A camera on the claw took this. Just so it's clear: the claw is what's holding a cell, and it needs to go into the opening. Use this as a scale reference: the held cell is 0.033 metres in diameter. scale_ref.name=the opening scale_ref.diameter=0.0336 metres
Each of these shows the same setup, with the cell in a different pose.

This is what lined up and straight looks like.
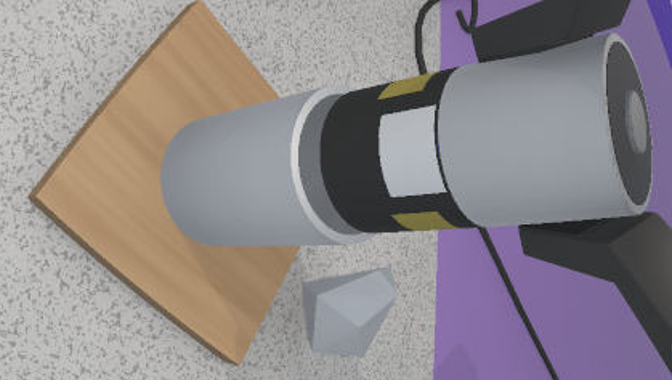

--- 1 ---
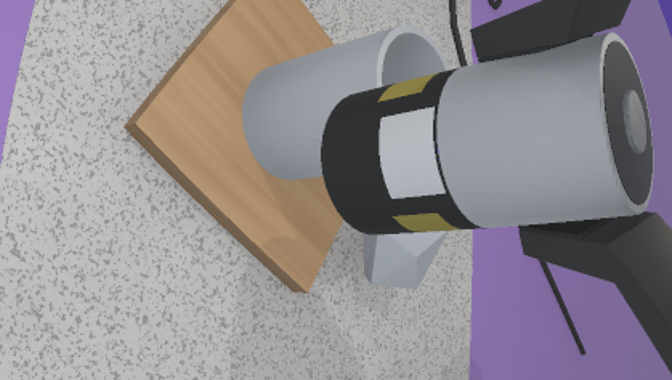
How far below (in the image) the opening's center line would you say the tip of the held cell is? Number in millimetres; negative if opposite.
15.0
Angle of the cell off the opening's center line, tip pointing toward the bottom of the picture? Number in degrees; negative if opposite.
0
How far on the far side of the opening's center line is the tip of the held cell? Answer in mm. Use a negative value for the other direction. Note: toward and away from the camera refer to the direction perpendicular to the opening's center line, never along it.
-29.4
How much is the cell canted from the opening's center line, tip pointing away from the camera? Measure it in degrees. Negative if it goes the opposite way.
1
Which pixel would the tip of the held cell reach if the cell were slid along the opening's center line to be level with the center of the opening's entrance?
(363, 164)

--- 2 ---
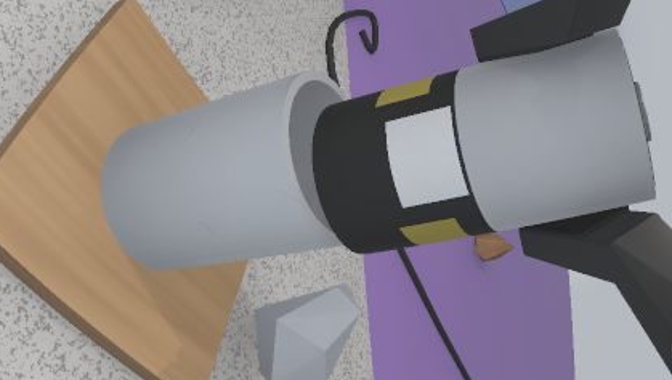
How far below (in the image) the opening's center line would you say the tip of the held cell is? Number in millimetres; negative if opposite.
5.5
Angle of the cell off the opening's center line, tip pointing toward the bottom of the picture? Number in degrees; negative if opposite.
0
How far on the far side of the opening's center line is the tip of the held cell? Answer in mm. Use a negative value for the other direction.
2.5
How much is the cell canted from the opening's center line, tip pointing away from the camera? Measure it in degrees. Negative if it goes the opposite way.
0
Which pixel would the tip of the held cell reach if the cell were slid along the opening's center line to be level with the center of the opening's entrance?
(343, 180)

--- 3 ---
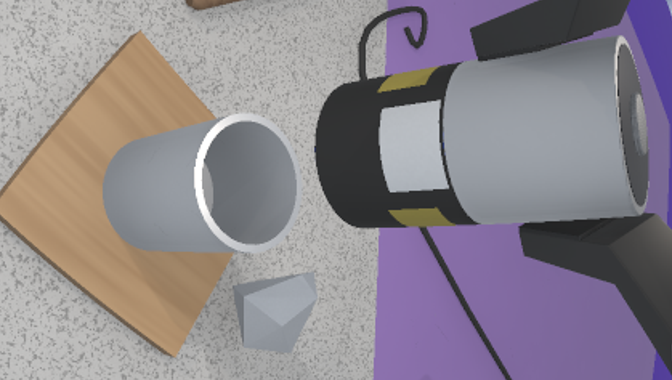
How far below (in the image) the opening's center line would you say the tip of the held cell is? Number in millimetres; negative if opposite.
-3.2
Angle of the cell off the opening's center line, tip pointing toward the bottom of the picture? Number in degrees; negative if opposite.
-2
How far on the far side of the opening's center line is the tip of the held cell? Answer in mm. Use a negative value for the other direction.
-0.8
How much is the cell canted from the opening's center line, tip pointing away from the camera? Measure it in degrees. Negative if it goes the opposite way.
-4
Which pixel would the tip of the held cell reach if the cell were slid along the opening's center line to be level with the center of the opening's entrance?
(248, 171)

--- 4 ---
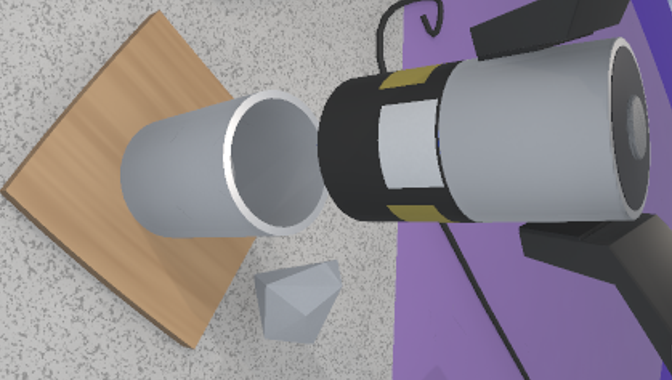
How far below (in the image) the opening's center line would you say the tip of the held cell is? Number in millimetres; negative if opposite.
-0.1
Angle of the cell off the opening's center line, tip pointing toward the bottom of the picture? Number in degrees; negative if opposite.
-4
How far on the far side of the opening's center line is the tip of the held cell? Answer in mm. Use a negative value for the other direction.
0.3
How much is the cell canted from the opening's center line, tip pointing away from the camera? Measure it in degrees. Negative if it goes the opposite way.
-1
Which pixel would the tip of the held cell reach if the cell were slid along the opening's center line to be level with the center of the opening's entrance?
(282, 161)

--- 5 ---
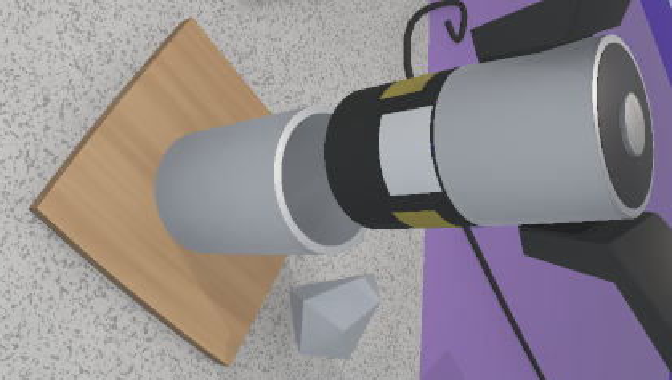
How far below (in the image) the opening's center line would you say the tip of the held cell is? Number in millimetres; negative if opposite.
-3.6
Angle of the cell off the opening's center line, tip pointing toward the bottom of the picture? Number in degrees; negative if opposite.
0
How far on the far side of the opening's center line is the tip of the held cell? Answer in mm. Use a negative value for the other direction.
-0.7
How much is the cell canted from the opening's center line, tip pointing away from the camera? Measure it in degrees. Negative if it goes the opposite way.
4
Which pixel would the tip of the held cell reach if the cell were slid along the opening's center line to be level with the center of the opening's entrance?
(326, 165)

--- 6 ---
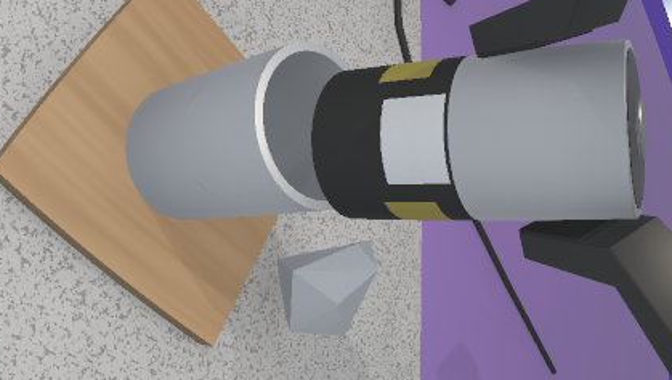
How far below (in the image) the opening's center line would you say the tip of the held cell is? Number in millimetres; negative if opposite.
5.7
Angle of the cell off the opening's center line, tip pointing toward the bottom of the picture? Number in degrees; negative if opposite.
-6
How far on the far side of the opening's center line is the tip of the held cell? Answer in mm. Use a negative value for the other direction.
4.5
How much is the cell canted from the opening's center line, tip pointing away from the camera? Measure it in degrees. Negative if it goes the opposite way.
-7
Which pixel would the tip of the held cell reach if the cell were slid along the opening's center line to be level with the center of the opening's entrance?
(336, 147)

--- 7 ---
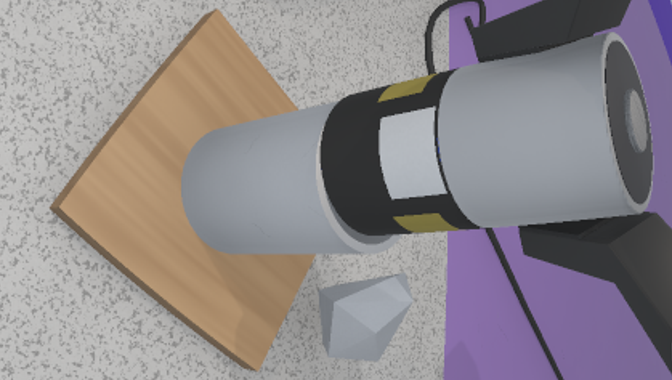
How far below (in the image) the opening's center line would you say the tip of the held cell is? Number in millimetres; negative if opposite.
-2.5
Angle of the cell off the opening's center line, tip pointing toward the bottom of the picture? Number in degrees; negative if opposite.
1
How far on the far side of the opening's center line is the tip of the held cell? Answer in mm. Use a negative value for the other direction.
-5.1
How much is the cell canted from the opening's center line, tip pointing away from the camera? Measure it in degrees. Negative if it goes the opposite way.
0
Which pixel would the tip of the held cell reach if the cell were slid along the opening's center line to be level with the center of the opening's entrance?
(355, 165)
